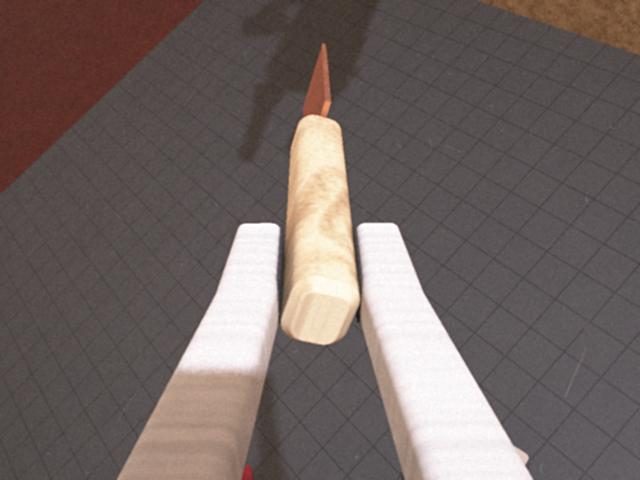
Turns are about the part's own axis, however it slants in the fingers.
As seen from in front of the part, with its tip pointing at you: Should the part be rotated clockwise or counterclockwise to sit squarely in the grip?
clockwise
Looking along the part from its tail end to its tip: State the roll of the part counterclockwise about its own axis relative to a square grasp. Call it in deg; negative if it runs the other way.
-17
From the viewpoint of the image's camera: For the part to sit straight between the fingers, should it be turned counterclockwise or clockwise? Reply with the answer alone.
counterclockwise
